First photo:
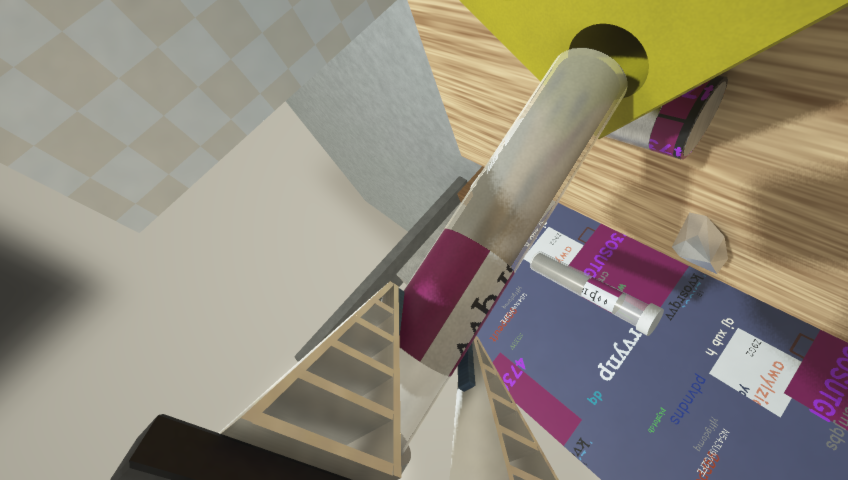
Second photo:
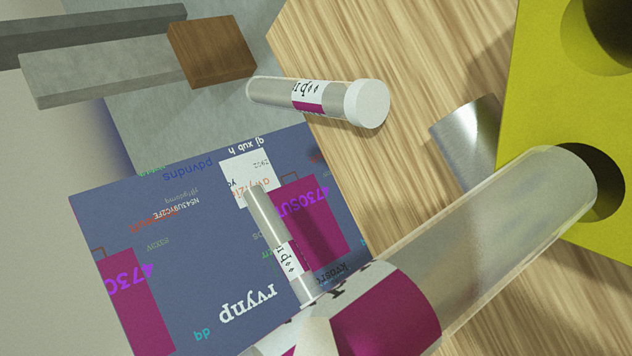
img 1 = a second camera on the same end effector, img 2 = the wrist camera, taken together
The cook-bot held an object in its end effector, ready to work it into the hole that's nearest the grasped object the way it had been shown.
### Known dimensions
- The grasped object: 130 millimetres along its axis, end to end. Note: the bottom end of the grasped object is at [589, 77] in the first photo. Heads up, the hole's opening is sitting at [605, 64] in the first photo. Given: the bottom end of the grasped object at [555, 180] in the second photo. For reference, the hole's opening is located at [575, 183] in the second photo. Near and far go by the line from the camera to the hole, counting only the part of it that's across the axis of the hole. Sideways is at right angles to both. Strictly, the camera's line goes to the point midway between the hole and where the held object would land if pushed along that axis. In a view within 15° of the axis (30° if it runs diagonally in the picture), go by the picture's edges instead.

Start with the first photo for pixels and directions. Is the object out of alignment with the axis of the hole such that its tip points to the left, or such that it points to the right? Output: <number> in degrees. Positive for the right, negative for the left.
-8.1
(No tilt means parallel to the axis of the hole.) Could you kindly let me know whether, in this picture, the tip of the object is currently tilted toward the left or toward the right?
The tip is tilted toward the left.
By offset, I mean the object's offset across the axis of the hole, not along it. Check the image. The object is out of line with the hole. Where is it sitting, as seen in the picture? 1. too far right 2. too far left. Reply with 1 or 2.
2
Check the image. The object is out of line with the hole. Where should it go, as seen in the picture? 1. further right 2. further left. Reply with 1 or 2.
1
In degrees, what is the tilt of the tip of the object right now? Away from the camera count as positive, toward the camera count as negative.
-4.1°
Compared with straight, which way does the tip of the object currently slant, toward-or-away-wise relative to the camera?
Toward the camera
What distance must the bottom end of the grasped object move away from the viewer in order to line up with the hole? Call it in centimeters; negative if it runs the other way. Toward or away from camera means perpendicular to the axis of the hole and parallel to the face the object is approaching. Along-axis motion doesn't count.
-0.4
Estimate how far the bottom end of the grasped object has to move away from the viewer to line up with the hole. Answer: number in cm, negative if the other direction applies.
-0.4
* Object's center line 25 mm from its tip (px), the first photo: [548, 141]
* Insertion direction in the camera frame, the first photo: [0.66, -0.73, 0.18]
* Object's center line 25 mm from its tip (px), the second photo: [504, 221]
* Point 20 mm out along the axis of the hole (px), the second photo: [541, 208]
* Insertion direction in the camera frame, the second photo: [0.78, -0.32, 0.54]
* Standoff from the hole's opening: 0.3 cm
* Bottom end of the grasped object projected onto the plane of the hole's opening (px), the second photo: [560, 177]
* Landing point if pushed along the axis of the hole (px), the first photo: [594, 70]
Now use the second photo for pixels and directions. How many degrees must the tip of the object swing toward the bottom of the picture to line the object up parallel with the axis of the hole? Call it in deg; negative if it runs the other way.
2.4
